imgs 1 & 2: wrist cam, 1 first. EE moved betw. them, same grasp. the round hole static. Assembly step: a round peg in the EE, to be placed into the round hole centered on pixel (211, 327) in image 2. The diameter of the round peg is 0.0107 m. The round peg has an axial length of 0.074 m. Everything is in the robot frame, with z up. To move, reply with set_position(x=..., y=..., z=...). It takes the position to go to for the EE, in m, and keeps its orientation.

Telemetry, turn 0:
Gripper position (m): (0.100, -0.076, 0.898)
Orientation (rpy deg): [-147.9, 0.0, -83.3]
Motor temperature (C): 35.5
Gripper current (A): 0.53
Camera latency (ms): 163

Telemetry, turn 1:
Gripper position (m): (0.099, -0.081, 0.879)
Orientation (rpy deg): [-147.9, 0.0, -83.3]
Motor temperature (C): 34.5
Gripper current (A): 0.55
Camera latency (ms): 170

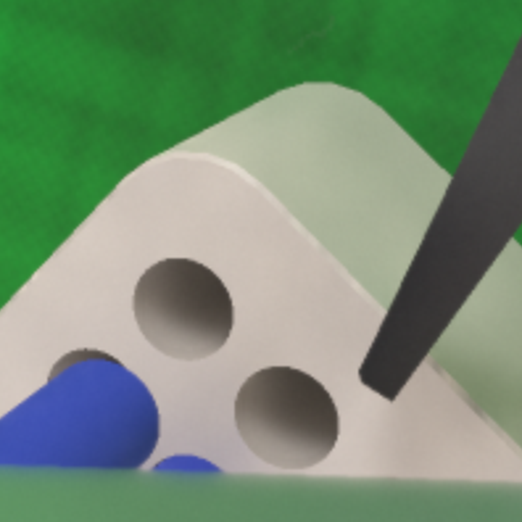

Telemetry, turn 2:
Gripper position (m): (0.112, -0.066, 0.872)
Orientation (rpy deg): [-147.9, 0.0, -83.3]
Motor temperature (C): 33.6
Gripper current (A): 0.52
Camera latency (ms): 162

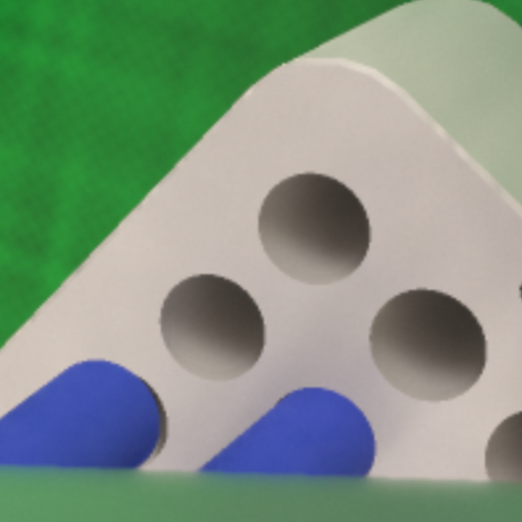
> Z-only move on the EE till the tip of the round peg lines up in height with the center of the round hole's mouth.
set_position(x=0.112, y=-0.066, z=0.844)
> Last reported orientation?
[-147.9, 0.0, -83.3]
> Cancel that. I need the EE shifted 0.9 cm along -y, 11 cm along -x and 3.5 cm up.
set_position(x=0.002, y=-0.075, z=0.907)
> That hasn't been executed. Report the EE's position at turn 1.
(0.099, -0.081, 0.879)
